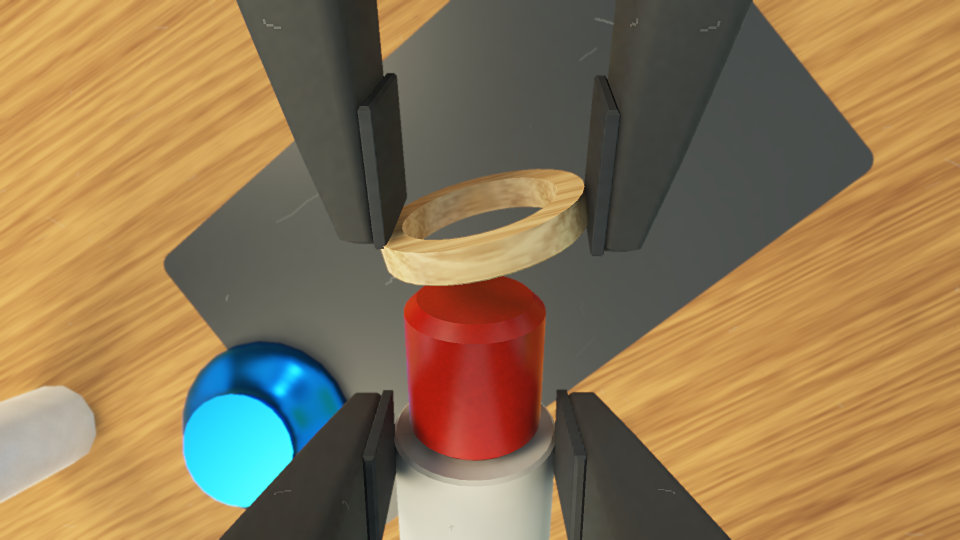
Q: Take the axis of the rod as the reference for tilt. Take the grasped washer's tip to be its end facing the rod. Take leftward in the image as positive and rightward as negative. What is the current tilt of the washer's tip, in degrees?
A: -14°
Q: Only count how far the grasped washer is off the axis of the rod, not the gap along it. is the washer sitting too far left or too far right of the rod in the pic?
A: too far right
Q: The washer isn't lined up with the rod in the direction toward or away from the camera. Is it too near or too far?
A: Too near
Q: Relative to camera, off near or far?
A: Near
